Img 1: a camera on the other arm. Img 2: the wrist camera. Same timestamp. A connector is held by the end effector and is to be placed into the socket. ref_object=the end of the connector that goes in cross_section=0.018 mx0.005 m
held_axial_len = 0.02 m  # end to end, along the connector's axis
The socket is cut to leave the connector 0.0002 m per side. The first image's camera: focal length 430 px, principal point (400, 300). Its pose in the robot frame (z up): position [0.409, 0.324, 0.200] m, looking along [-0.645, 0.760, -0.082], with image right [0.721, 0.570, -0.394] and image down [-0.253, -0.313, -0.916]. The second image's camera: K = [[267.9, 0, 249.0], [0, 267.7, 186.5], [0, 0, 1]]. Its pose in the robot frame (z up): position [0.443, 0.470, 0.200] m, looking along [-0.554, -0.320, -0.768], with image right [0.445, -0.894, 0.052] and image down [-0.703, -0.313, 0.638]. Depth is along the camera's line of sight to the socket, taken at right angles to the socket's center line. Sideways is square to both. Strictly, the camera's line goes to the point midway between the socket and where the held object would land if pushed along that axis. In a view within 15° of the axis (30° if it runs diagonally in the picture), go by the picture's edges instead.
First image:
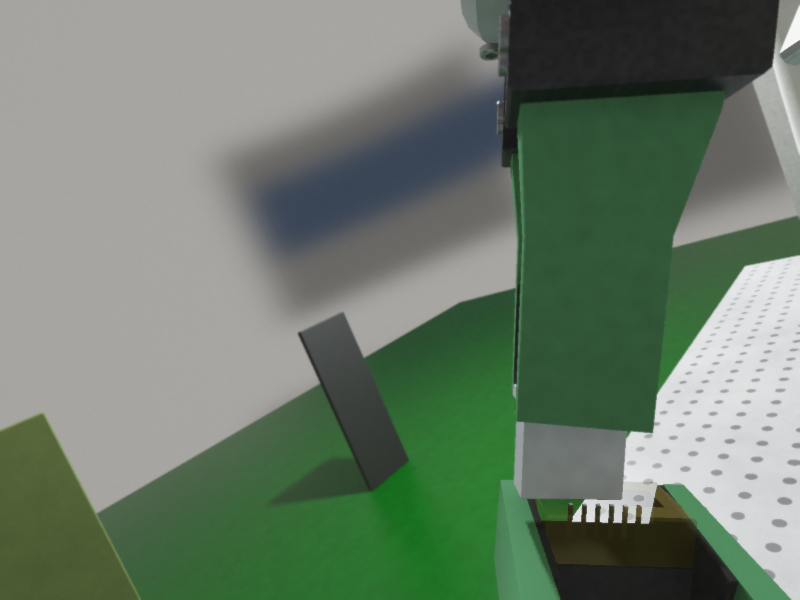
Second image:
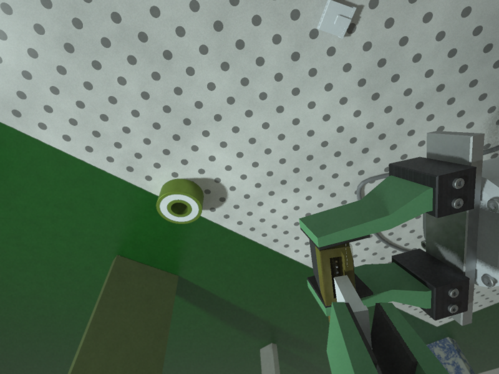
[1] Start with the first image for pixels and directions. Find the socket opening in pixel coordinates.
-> (605, 497)
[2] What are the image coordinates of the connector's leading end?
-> (566, 492)
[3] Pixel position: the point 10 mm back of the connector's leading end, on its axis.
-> (569, 440)
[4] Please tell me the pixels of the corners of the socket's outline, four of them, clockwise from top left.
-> (550, 487), (648, 490), (665, 507), (559, 504)
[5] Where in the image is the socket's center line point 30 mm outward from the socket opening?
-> (615, 338)
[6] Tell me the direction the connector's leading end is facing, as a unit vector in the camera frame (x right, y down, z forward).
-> [-0.01, 0.99, 0.11]
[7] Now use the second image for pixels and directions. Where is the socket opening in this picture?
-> (338, 277)
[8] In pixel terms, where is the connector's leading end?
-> (342, 295)
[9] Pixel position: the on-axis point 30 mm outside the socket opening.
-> (371, 342)
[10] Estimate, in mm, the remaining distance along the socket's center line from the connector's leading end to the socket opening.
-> 1.0 mm
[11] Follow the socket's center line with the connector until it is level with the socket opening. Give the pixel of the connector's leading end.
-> (341, 293)
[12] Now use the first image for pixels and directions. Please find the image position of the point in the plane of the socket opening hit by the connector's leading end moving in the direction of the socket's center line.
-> (565, 497)
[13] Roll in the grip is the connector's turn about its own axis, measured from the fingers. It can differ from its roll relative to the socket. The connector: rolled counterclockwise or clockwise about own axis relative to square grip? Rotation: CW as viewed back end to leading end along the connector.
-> counterclockwise
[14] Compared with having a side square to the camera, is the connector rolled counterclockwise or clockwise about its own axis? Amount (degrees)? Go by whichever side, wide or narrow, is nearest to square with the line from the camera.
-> counterclockwise, 22 degrees
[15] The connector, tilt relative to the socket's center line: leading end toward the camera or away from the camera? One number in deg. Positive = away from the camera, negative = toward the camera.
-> 0
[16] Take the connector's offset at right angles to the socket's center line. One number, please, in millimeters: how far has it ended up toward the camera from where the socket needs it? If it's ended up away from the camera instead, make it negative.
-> +3.4 mm
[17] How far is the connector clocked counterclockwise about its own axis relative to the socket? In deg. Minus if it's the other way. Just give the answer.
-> 1
